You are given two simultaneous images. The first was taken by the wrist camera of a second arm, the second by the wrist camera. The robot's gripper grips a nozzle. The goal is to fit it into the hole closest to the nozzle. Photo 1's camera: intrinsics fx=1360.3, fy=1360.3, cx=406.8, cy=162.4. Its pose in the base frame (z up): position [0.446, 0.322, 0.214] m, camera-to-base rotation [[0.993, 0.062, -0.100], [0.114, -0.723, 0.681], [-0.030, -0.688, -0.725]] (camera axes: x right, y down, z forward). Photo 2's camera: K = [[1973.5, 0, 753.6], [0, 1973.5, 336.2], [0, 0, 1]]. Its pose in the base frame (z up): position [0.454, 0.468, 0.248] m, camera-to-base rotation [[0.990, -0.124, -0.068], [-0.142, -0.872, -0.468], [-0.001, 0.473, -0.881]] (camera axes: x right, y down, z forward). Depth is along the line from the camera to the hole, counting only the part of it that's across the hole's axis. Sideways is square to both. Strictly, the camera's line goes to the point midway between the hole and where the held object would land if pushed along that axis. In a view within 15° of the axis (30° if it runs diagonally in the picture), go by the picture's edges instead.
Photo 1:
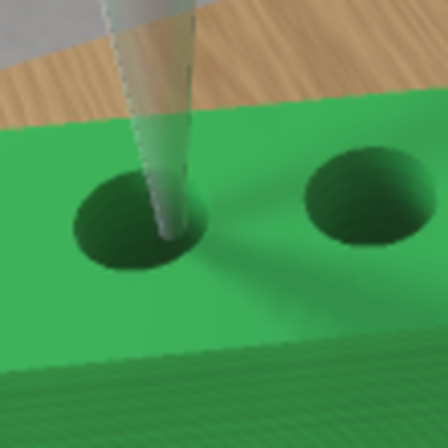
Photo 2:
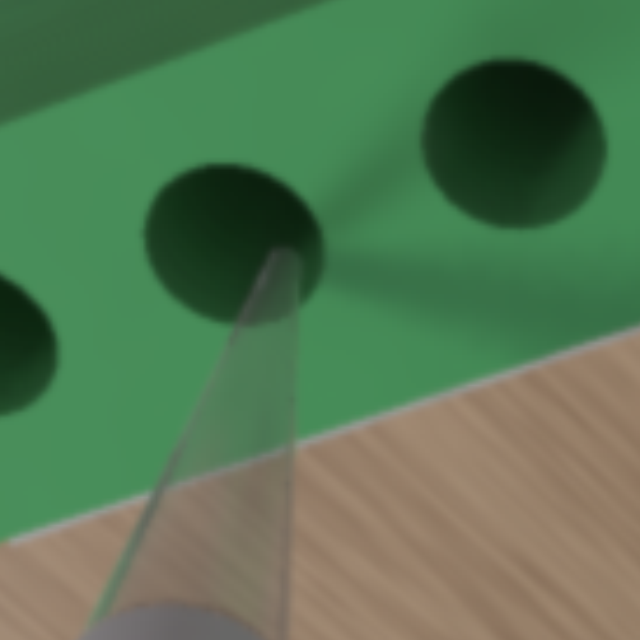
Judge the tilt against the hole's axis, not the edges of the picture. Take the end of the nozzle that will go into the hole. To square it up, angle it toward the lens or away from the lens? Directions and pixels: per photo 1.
Toward the lens
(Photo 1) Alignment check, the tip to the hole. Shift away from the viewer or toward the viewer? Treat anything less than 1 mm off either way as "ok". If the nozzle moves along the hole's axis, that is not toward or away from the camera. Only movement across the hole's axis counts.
Away
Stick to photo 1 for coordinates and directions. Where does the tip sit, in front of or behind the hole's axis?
In front
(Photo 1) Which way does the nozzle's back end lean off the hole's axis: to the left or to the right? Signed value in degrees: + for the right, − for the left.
5
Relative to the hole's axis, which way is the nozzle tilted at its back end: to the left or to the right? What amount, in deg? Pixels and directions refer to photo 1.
Right, 5 deg
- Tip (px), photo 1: (172, 231)
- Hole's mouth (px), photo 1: (142, 218)
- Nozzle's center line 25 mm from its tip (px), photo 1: (154, 49)
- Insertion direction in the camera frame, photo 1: [0.03, 0.69, 0.72]
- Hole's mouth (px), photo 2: (234, 246)
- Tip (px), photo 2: (285, 261)
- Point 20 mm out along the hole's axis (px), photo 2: (165, 374)
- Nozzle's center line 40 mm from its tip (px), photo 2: (210, 560)
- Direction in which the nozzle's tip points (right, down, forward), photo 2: [-0.10, -0.47, 0.88]
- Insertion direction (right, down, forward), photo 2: [0.00, -0.47, 0.88]
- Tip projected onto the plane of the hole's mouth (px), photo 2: (285, 259)
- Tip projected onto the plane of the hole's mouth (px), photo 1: (172, 233)
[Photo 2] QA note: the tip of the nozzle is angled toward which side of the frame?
Left
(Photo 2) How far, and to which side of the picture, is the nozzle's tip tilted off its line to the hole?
5° to the left
